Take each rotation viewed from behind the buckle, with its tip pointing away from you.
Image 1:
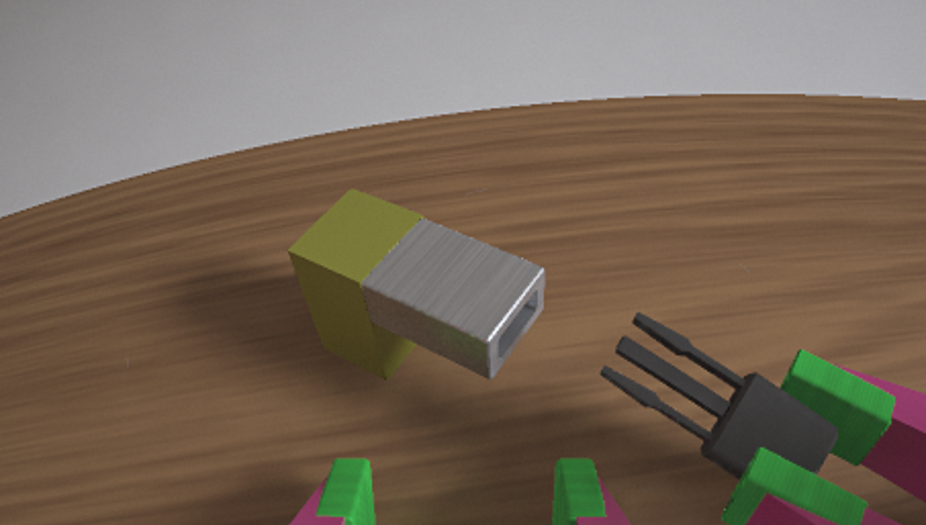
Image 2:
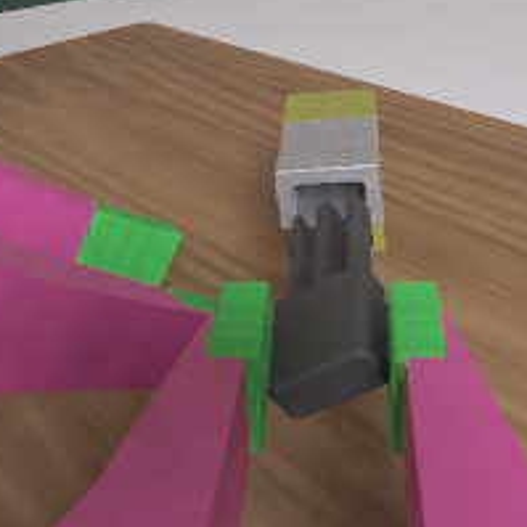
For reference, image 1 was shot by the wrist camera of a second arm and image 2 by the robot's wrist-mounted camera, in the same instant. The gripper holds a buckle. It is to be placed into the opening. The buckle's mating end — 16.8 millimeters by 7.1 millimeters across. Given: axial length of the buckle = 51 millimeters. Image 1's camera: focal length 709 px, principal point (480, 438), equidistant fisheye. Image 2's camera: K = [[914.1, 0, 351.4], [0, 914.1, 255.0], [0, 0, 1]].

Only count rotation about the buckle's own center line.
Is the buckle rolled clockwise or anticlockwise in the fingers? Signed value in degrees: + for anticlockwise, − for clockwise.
31
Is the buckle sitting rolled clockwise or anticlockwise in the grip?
anticlockwise
